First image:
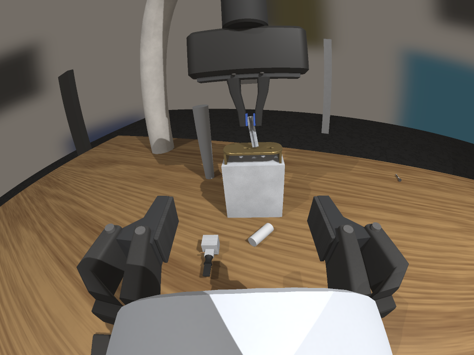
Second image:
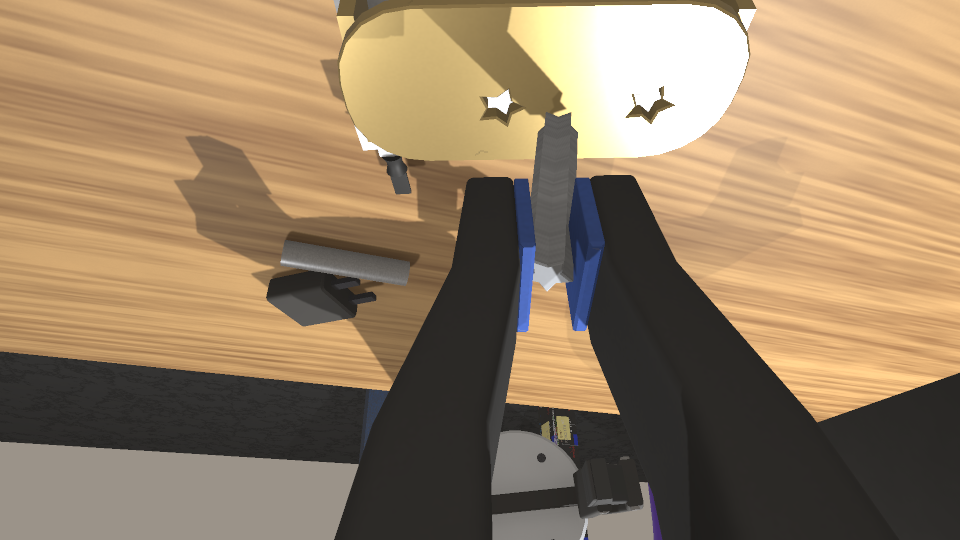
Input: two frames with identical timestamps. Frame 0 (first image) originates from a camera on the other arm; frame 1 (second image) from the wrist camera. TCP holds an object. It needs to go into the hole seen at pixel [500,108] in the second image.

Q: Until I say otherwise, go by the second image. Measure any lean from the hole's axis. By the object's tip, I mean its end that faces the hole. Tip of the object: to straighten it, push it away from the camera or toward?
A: Toward
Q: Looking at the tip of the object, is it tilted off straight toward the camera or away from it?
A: Away
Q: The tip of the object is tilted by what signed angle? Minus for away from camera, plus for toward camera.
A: -9.1°
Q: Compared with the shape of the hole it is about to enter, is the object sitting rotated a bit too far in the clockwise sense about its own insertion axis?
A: Yes
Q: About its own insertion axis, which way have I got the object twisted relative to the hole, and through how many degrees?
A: Clockwise, through 13.8 degrees.
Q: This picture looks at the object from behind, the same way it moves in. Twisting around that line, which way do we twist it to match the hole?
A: Counterclockwise.
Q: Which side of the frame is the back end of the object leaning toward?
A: Left
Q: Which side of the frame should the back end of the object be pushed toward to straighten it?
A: Right
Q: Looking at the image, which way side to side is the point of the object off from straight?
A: Right
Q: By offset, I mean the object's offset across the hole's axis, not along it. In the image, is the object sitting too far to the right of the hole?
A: Yes
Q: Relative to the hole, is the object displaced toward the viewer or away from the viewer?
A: Away from the viewer
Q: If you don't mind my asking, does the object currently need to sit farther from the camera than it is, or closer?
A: closer
